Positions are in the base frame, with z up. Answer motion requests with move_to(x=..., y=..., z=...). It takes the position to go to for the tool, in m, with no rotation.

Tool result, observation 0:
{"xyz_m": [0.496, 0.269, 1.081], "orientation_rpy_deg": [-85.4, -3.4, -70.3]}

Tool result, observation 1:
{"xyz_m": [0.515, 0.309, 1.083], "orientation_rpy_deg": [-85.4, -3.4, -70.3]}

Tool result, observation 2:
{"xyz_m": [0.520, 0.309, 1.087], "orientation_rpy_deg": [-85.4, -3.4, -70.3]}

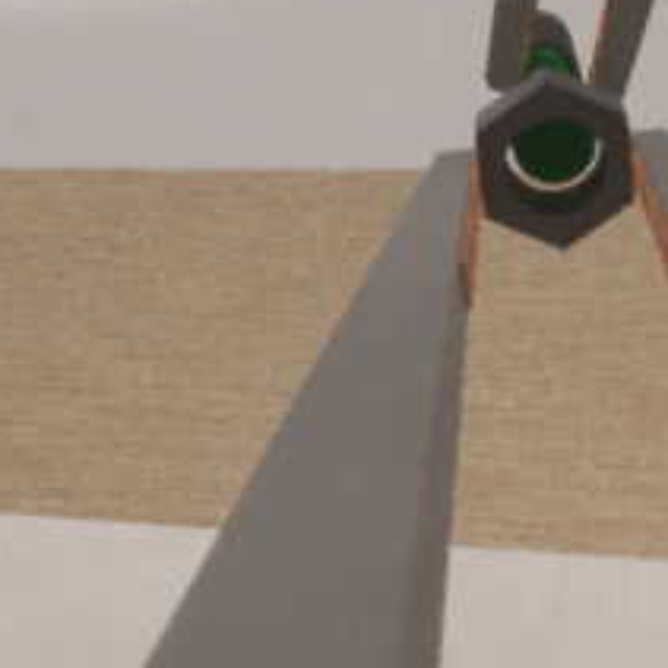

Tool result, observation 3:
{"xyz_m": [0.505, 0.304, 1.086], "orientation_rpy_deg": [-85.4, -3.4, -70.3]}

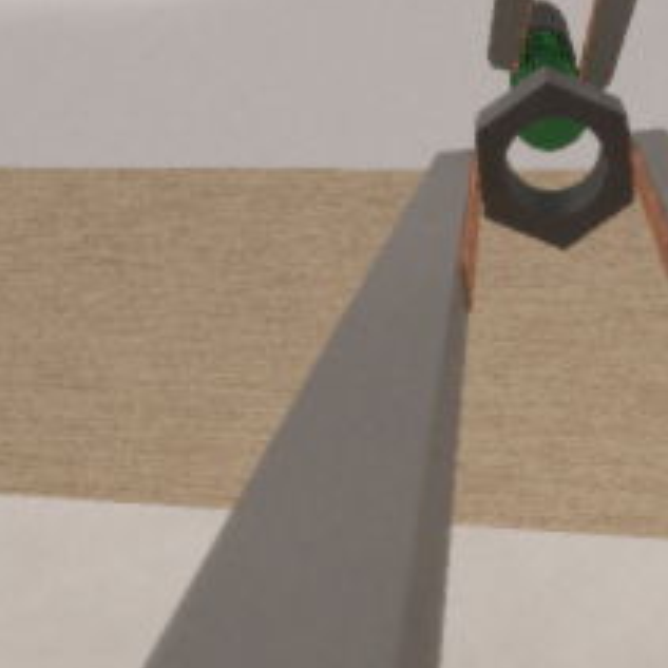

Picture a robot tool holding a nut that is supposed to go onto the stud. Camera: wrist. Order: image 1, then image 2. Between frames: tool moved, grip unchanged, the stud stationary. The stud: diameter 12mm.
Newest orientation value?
[-85.4, -3.4, -70.3]
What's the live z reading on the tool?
1.086 m
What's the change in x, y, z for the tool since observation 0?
[0.009, 0.035, 0.005]
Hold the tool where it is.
move_to(x=0.505, y=0.304, z=1.086)
